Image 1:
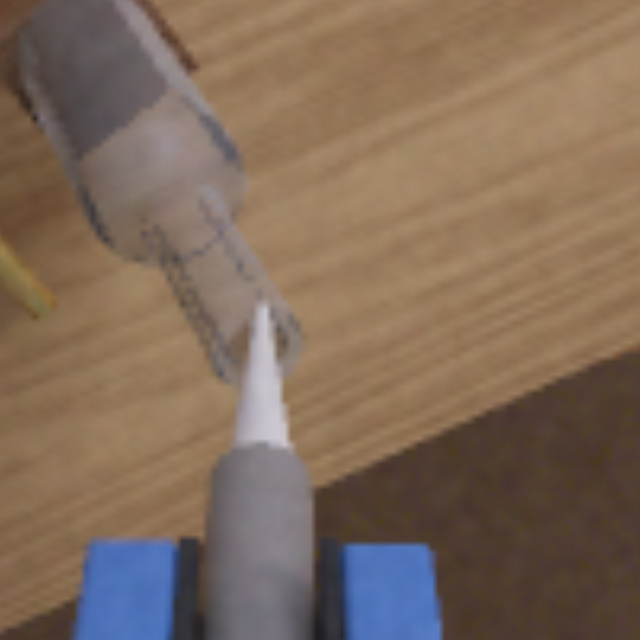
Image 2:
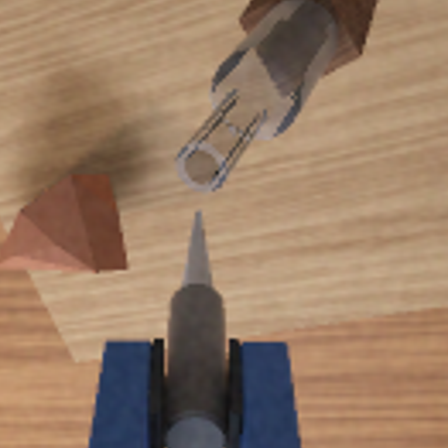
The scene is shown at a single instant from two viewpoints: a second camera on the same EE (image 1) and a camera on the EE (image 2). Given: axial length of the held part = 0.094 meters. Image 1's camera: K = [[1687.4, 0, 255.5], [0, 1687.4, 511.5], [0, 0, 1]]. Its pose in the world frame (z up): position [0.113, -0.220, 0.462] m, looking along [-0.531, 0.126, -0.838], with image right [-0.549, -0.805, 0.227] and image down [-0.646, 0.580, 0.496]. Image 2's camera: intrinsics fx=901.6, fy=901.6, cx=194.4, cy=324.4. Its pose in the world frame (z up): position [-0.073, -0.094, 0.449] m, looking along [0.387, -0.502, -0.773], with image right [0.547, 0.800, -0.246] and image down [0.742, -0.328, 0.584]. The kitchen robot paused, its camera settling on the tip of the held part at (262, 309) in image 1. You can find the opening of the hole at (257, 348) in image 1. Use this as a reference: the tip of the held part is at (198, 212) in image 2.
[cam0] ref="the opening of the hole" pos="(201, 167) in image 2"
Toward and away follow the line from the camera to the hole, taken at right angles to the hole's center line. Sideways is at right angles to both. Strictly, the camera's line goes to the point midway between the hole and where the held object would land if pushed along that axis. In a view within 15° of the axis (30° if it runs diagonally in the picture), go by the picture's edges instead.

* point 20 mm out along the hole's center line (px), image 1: (295, 414)
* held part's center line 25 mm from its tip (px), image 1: (261, 394)
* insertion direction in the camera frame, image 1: [-0.27, -0.55, 0.79]
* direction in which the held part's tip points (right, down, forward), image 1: [0.01, -0.56, 0.83]
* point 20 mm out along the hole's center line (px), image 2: (179, 197)
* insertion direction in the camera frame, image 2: [0.29, -0.52, 0.80]
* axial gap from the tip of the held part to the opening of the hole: 6.7 mm
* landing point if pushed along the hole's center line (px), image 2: (205, 202)
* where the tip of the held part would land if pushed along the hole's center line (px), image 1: (250, 289)
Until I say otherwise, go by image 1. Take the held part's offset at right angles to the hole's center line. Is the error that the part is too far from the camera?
No
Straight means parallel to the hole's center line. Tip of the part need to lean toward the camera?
Yes
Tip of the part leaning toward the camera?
No
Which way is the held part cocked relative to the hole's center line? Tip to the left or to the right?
right
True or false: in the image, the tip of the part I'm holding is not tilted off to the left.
True
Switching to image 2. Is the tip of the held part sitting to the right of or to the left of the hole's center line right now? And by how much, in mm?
1.1 mm right
